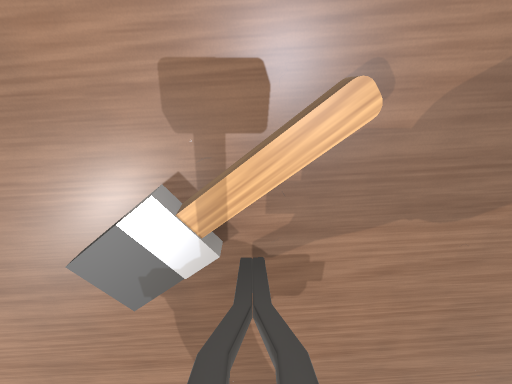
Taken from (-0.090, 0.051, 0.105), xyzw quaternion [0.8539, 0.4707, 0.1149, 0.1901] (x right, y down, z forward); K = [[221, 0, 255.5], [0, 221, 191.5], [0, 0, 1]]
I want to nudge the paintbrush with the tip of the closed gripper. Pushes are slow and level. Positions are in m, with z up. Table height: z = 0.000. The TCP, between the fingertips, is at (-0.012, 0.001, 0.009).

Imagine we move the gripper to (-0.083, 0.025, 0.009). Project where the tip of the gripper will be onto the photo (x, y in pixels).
(210, 138)

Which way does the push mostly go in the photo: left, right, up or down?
up

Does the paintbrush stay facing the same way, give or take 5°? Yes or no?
No
